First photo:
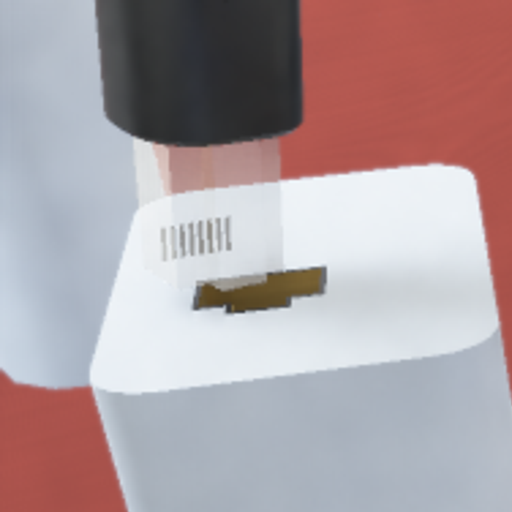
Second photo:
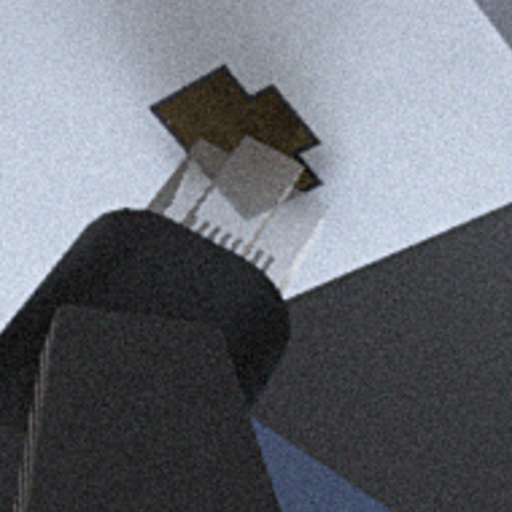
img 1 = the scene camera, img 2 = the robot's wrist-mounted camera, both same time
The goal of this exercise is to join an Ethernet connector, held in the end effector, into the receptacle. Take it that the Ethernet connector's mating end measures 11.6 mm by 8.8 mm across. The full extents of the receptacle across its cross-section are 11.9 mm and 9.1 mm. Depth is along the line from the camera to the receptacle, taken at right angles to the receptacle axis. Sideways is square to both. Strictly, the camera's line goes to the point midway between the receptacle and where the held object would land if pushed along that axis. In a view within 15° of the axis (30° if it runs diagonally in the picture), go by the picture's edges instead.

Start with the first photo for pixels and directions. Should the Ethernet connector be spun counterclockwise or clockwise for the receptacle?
Clockwise

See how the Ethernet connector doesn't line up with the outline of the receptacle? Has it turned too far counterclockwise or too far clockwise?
counterclockwise

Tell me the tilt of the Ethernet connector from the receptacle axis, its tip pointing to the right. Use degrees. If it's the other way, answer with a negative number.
-10

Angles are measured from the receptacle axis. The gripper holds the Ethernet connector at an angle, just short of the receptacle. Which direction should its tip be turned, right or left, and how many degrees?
Right, 10 degrees

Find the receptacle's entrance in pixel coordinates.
(260, 287)

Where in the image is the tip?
(214, 270)

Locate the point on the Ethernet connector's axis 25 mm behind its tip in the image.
(199, 16)

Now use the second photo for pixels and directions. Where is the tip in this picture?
(251, 202)

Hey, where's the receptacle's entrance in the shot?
(235, 145)

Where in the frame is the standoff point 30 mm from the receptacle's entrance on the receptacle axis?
(117, 409)

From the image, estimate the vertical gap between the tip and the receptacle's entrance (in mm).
2 mm

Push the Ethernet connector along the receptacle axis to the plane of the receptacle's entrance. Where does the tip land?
(258, 186)

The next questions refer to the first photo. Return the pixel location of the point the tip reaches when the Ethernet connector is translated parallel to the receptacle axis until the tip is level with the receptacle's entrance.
(219, 289)

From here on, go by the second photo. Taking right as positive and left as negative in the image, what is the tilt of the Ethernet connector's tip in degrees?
8°
